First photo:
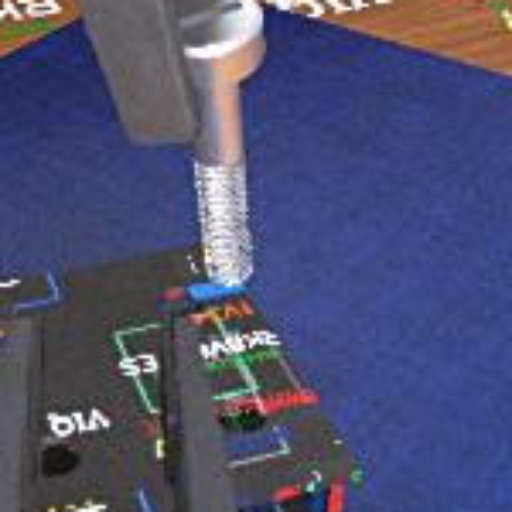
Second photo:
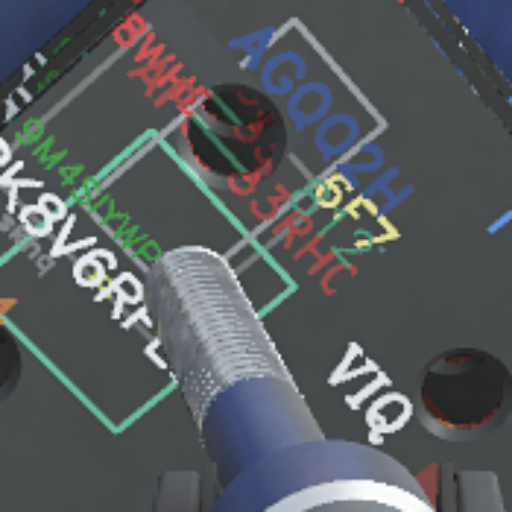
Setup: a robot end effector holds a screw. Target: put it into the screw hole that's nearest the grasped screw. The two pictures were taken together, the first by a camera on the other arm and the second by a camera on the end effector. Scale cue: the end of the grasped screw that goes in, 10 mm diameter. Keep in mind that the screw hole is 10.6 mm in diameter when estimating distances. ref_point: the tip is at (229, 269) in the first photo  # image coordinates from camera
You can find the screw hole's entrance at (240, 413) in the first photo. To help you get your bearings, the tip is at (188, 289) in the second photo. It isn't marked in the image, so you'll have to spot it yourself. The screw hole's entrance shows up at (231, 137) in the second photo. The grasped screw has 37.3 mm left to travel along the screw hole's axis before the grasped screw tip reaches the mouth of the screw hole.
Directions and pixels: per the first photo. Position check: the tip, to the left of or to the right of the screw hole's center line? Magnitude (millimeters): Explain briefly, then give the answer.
Tip at (229, 269), screw hole at (240, 413)
Gap along the axis ≈ 37.3 mm
Pushed straight in, it lands at (225, 398)
Its miss has a component of 15.5 px left
Scale that way ≈ 4.34 px/mm
Offset = 15.5 / 4.34 = 3.6 mm
Final answer: Left, 3.6 mm

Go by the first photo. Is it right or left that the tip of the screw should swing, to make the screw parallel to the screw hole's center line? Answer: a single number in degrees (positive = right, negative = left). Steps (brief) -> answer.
Tip at (229, 269)
50 mm back along its center line: (212, 82)
If it were straight, that would be at (236, 49)
The difference has a component of 22.7 px left
At about 5.51 px/mm, that's 22.7 / 5.51 = 4.1 mm
Its back end leans asin(4.1 / 50) = 5° that way, so its tip points right
Final answer: -5

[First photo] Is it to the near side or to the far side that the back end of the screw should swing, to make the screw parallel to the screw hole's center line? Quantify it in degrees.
Far side, 12°

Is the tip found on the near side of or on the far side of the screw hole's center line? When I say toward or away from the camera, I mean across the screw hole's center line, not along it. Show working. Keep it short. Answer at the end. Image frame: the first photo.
The first photo: tip at (229, 269), screw hole at (240, 413)
The second photo: tip at (188, 289), screw hole at (231, 137)
Let g be the gap along the axis, d the offset away from the first photo's camera, and s the offset to the right in the first photo
s ≈ -3.6 mm
In the first photo it looks 30.5 mm out along the axis: 0.73 g + 0.68 d + 0.01 s = 30.5
In the second photo it looks -2.7 mm across the axis (right is positive): -0.9 d - 0.44 s = -2.7
Solving: g = 37.4 mm, d = 4.8 mm
Final answer: Far side

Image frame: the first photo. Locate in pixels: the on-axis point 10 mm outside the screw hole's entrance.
(241, 380)

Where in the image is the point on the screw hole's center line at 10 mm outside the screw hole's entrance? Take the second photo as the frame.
(228, 163)

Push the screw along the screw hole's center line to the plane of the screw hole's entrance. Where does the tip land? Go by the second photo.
(204, 177)

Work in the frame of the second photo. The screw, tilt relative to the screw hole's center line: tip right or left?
Left

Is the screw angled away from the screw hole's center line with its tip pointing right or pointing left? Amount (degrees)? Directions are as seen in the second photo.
Left, 13°
